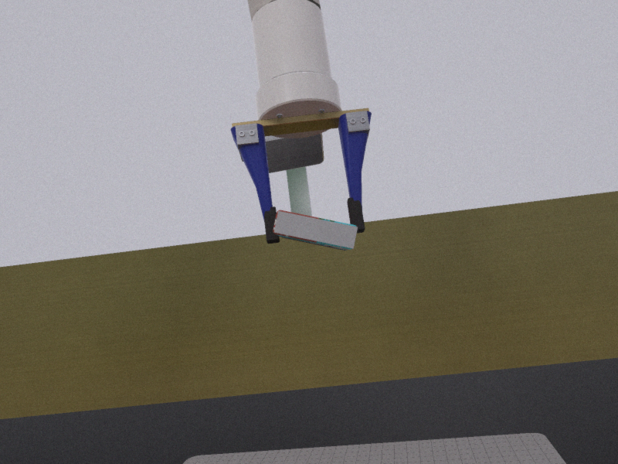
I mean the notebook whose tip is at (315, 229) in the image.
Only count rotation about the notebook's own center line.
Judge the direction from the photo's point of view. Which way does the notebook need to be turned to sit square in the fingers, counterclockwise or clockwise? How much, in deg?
Counterclockwise, 18°
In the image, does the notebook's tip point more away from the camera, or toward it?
Toward
